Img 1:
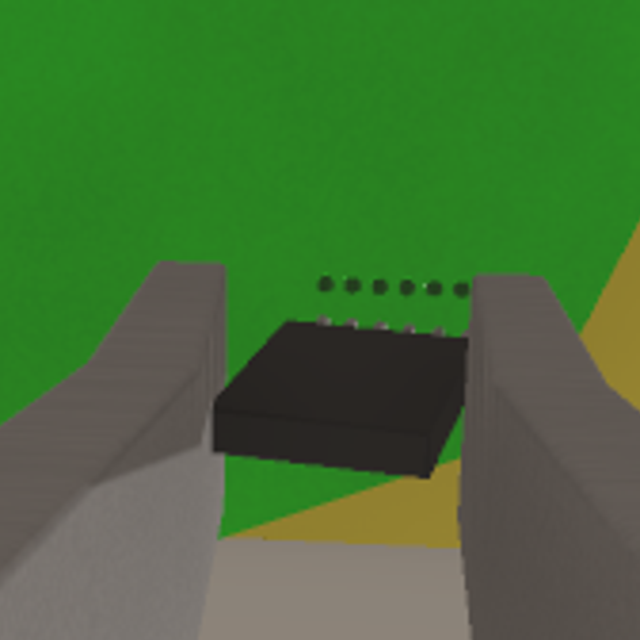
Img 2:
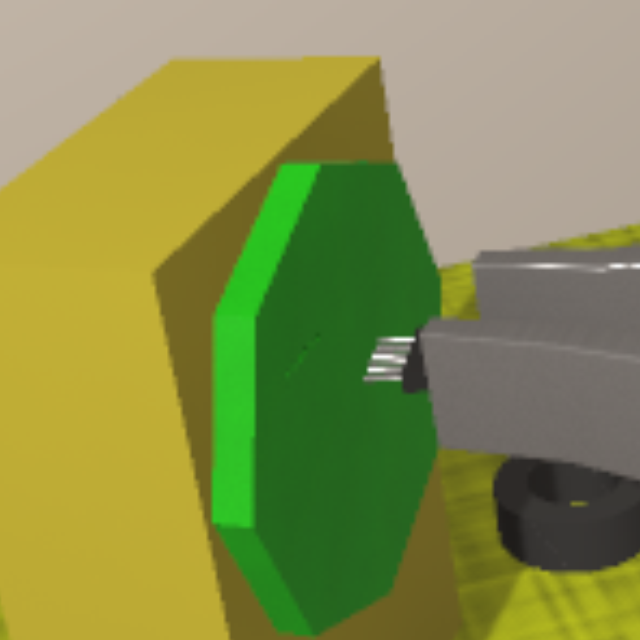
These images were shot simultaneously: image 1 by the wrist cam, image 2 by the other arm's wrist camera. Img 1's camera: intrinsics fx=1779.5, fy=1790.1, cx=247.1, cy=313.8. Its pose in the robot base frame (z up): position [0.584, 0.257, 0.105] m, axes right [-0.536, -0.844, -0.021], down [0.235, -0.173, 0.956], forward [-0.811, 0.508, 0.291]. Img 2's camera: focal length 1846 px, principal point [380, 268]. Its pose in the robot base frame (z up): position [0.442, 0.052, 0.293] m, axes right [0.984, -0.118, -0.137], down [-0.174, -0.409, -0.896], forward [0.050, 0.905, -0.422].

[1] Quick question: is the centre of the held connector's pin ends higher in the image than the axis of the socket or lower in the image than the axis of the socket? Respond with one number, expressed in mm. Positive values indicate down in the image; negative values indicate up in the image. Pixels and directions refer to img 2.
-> 0.0

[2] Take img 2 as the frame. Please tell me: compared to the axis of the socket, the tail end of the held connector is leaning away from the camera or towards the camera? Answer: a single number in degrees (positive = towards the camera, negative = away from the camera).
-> -10

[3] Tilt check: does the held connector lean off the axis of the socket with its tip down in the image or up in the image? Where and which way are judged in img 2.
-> Down
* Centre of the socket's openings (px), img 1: [393, 286]
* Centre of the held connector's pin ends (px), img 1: [395, 327]
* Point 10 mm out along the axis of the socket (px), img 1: [394, 318]
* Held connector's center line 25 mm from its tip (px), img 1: [331, 421]
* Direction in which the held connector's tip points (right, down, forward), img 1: [0.26, -0.27, 0.93]
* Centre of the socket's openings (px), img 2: [302, 355]
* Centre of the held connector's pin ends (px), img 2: [371, 359]
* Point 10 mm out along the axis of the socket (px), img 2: [356, 358]
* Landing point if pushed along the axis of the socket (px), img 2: [302, 355]
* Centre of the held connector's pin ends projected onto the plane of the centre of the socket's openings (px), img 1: [393, 286]
